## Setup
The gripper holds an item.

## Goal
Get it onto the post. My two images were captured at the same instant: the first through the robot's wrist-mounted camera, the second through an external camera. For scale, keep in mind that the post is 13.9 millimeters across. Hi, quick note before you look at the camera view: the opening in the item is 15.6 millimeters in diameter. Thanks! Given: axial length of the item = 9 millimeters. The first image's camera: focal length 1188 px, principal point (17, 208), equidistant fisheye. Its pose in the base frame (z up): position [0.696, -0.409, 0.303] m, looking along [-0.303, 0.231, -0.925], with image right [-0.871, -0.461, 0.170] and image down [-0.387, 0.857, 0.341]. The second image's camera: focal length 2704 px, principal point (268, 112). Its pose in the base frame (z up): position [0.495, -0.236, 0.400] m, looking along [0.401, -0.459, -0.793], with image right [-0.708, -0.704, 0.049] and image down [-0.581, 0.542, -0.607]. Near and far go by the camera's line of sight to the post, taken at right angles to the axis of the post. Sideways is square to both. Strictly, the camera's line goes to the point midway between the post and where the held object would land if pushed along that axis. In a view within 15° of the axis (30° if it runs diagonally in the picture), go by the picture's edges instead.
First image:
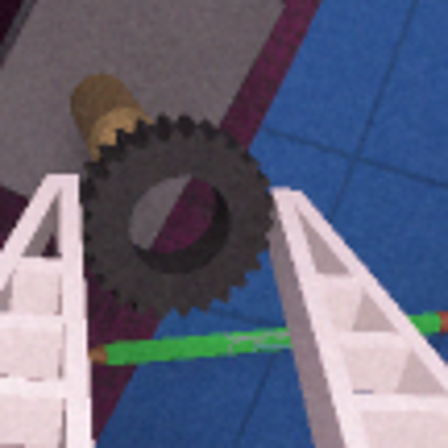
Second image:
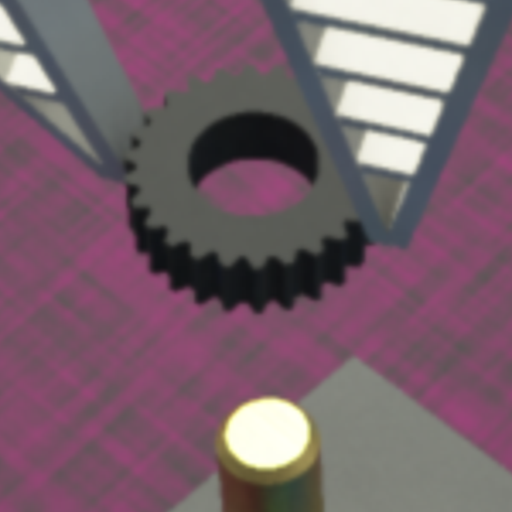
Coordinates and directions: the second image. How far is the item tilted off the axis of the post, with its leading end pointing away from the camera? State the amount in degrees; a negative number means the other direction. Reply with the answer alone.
3.6
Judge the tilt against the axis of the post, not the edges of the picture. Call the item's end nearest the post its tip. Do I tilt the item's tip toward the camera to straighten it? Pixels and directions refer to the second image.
Yes.
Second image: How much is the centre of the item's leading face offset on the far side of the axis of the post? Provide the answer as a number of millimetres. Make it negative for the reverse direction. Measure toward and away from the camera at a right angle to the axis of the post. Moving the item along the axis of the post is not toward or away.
1
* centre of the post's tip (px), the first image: (126, 145)
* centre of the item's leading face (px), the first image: (166, 206)
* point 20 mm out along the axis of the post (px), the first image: (142, 172)
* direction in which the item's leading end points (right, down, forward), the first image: [-0.11, -0.33, 0.94]
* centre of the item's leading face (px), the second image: (254, 210)
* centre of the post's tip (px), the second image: (267, 433)
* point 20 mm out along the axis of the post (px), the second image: (260, 339)
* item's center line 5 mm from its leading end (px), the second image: (253, 185)
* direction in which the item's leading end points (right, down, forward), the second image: [0.01, 0.63, 0.77]
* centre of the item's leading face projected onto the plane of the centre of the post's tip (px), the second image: (270, 428)
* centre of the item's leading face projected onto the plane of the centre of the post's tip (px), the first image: (126, 141)
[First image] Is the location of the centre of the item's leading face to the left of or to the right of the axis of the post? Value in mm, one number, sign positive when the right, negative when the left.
1
